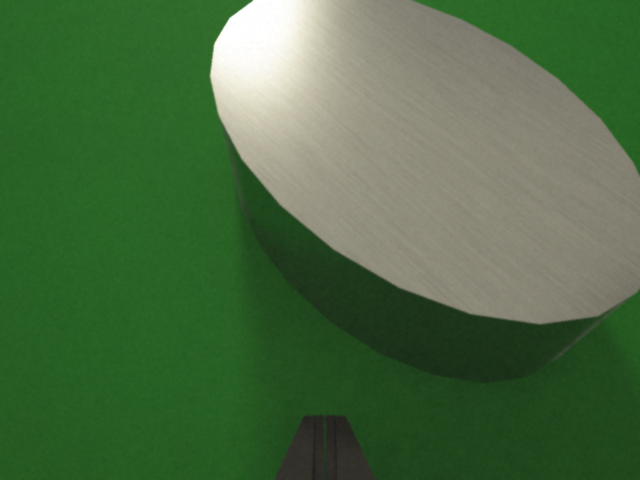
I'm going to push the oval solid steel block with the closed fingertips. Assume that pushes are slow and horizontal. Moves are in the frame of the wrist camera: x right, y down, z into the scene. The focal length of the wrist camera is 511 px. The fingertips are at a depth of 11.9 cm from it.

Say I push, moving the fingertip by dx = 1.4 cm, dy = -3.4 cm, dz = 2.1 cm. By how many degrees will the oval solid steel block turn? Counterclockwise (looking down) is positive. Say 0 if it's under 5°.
0

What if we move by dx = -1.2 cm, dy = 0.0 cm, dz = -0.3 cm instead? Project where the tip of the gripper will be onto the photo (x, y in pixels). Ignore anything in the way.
[273, 428]
